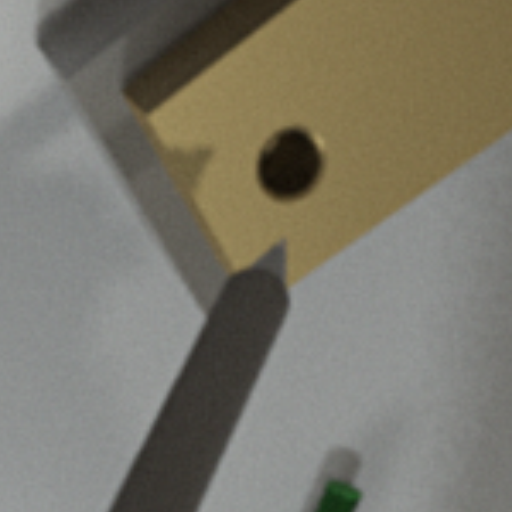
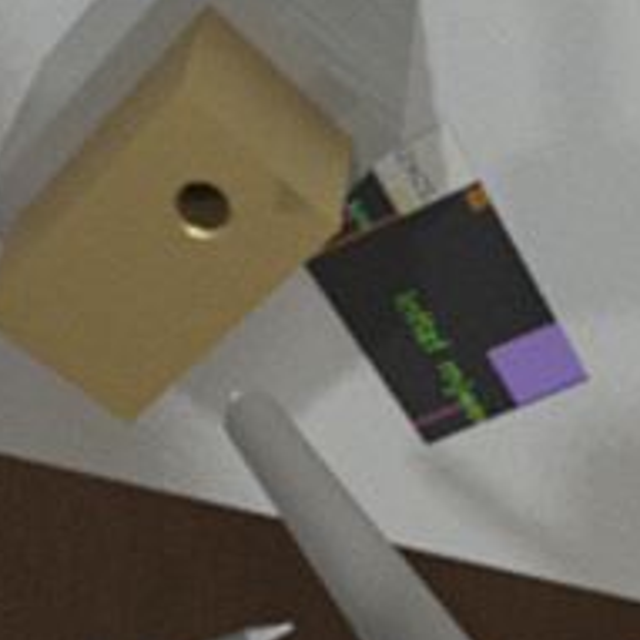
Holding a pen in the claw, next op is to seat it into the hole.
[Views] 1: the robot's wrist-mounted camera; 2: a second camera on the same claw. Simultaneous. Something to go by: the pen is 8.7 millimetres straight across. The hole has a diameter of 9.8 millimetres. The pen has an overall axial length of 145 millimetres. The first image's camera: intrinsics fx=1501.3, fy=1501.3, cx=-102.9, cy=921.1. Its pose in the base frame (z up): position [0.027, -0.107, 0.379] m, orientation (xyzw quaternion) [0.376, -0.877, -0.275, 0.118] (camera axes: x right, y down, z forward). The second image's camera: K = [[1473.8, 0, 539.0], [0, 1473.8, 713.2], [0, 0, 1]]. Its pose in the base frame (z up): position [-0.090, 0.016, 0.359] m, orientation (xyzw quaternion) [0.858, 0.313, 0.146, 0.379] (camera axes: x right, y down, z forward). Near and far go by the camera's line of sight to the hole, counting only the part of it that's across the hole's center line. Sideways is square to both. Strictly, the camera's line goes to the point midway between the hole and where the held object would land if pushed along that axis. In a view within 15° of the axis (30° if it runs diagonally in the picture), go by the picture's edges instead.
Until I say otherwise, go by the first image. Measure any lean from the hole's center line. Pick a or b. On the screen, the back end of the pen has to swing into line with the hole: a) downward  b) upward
b

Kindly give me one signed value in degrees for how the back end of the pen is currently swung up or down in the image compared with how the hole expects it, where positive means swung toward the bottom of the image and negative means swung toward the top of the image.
+17°

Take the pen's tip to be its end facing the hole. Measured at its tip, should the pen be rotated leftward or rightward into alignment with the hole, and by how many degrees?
Leftward, 22°

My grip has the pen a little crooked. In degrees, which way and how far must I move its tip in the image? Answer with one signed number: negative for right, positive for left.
22°
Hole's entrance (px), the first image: [291, 164]
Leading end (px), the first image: [283, 240]
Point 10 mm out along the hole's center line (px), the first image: [305, 174]
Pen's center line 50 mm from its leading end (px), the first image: [178, 459]
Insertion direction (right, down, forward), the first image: [0.00, -0.57, 0.82]
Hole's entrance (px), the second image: [202, 209]
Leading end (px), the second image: [234, 394]
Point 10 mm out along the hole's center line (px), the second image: [194, 238]
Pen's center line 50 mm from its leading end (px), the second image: [307, 494]
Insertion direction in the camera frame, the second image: [-0.01, -0.74, 0.67]
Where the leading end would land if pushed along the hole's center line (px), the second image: [275, 199]
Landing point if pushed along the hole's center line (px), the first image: [206, 168]

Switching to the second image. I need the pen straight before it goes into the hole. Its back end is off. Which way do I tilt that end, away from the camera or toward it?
Away from the camera.
